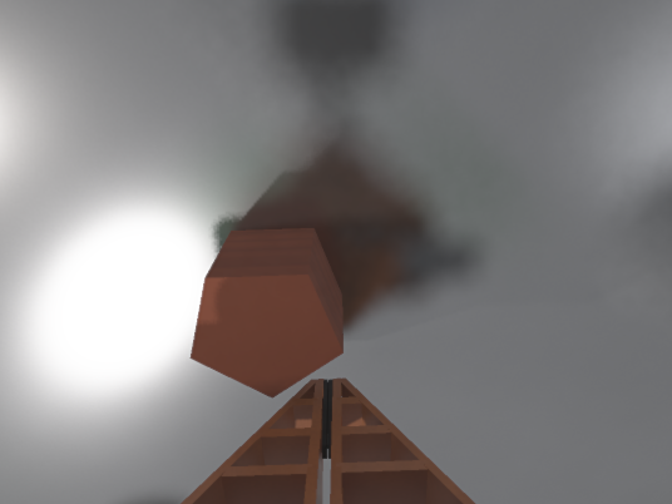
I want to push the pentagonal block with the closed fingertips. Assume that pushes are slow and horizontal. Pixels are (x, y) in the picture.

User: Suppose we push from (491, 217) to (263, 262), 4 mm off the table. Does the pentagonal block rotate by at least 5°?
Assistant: Yes.
